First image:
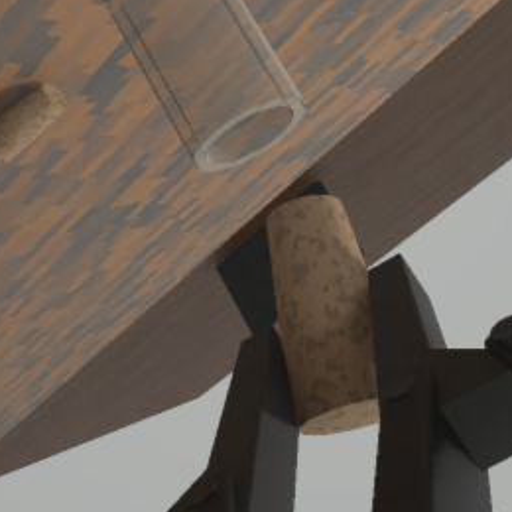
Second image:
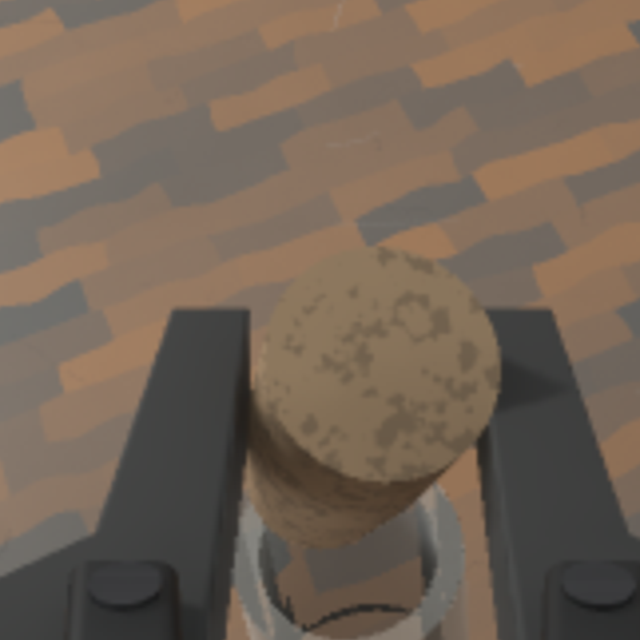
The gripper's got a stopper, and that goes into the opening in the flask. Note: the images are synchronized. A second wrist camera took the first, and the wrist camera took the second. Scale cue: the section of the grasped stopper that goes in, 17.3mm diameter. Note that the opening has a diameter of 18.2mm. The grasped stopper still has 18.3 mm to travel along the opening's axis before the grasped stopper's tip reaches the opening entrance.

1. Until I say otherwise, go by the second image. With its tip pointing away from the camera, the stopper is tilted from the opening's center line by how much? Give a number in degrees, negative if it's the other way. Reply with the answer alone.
16
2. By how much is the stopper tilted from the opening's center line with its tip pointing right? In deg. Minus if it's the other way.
-10
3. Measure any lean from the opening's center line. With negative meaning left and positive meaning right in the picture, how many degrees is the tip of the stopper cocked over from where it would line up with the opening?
-10°
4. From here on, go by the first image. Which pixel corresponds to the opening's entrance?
[250, 135]
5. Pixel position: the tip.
[304, 213]
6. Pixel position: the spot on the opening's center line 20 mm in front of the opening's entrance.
[304, 226]
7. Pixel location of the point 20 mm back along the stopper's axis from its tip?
[330, 319]
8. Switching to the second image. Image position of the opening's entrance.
[348, 552]
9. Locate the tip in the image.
[319, 473]
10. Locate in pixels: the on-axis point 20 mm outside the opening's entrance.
[332, 458]
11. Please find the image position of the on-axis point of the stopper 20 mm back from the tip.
[350, 417]
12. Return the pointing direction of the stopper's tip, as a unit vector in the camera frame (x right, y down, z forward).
[-0.15, 0.46, 0.87]
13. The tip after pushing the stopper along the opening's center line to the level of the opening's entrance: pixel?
[334, 558]
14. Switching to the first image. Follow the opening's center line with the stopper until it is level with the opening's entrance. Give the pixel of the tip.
[255, 130]
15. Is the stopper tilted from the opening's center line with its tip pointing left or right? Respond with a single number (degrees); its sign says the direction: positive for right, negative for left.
15
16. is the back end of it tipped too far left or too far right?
left
